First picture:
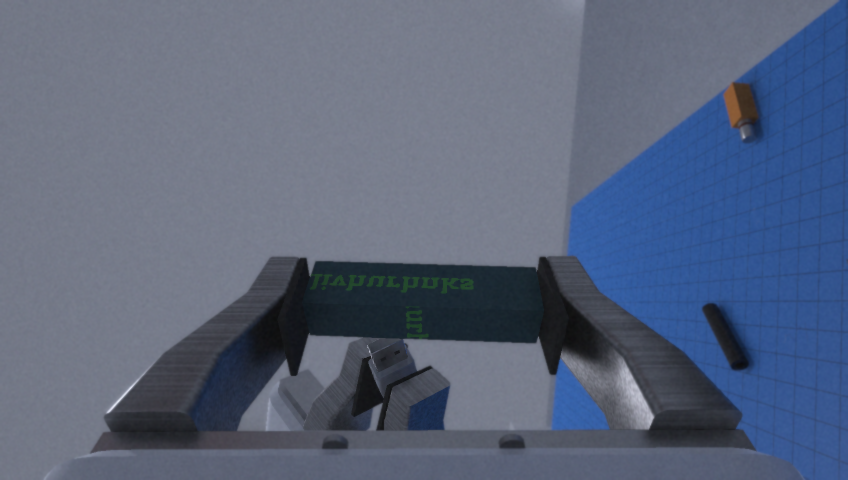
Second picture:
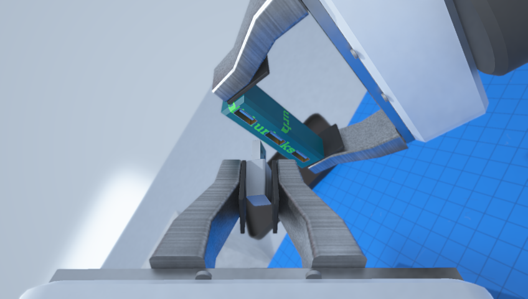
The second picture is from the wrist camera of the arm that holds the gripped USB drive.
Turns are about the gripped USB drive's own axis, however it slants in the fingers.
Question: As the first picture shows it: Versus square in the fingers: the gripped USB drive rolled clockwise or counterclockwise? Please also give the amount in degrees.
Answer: 16° clockwise
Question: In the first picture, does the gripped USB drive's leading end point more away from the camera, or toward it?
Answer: toward
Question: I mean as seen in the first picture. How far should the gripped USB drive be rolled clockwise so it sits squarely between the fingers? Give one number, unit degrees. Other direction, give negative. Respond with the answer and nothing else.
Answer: -16
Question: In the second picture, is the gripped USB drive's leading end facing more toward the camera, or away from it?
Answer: away
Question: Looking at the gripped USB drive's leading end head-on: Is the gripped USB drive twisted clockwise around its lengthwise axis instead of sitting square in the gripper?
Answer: yes
